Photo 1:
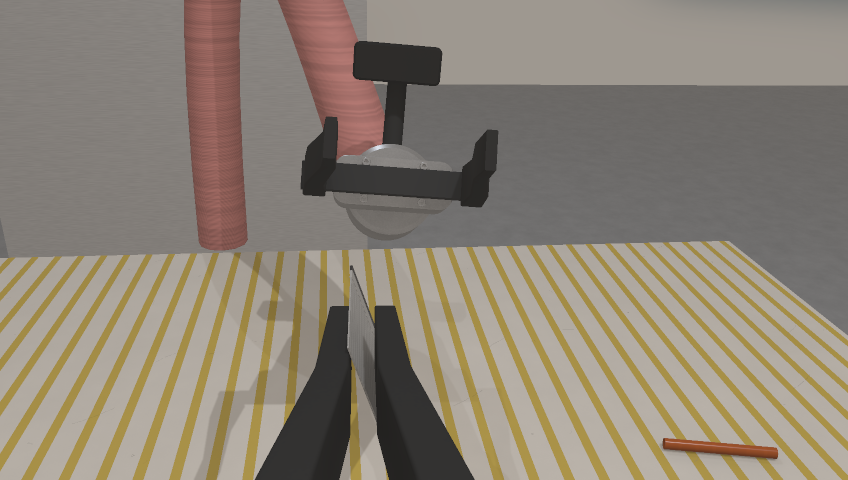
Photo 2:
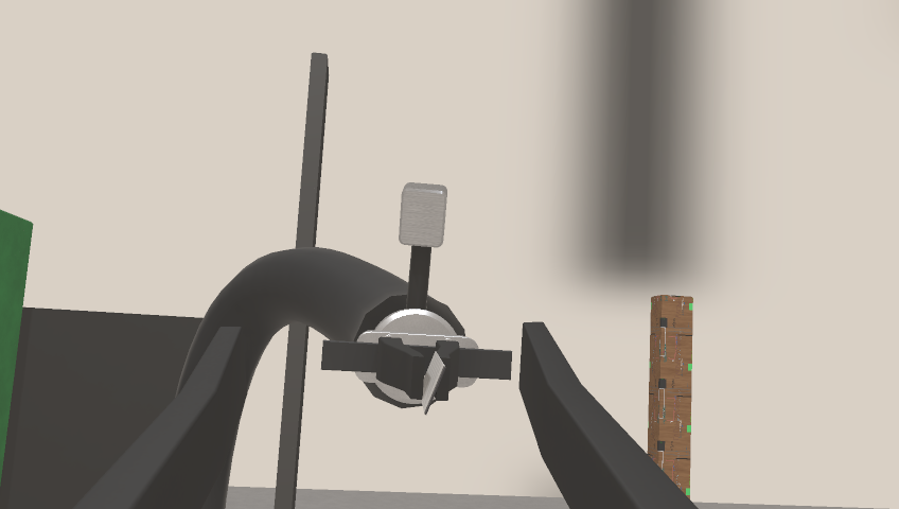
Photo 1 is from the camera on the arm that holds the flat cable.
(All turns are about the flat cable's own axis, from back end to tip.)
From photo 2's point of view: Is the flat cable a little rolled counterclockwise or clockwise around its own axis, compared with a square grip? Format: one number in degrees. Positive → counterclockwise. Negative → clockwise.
-19

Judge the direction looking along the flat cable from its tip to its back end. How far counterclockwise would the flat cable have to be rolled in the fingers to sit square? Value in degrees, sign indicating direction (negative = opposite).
19

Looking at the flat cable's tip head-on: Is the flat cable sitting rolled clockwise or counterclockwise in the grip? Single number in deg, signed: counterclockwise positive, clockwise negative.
-19

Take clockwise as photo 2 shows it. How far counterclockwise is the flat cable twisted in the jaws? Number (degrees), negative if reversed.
-19
